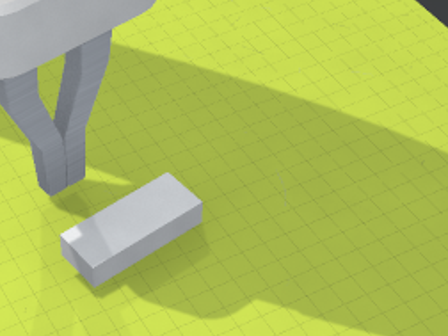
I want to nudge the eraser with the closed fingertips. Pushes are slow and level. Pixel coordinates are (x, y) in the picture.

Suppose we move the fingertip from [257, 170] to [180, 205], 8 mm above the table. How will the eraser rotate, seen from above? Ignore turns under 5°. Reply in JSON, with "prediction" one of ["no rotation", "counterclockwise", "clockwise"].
{"prediction": "no rotation"}
